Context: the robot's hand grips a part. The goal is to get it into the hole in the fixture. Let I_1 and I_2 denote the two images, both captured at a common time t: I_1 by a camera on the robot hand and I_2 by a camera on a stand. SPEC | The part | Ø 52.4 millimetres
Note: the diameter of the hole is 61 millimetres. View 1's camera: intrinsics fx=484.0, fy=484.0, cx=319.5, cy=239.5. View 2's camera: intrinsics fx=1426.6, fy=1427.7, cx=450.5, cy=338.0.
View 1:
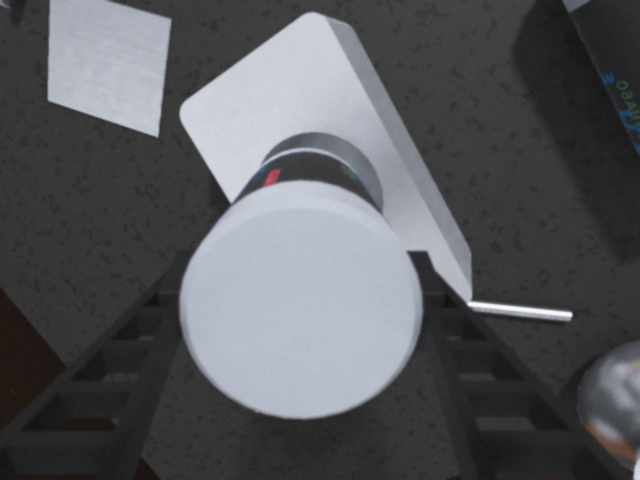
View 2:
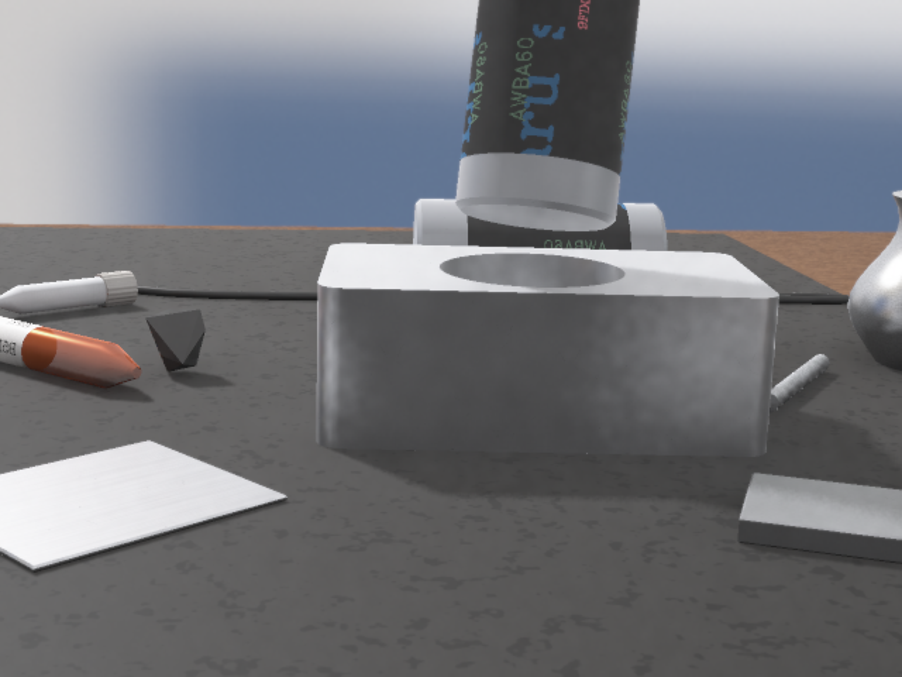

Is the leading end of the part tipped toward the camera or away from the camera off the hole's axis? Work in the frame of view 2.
toward
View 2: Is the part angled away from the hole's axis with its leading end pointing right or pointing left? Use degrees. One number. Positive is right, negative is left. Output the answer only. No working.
-4
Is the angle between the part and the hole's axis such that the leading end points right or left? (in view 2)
left
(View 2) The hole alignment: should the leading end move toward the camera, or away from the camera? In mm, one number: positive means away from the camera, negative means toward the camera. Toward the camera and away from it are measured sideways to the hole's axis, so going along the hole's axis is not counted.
-0.3
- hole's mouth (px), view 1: [316, 200]
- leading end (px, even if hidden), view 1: [306, 210]
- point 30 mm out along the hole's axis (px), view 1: [295, 219]
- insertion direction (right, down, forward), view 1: [0.27, -0.33, 0.91]
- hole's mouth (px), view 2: [532, 269]
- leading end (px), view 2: [534, 218]
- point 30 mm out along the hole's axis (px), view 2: [535, 178]
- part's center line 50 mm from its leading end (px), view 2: [551, 67]
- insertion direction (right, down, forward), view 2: [-0.03, 0.97, 0.23]
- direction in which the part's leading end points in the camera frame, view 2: [-0.11, 0.99, -0.05]
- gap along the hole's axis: 16.8 mm
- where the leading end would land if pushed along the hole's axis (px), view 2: [532, 269]
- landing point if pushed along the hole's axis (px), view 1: [317, 200]
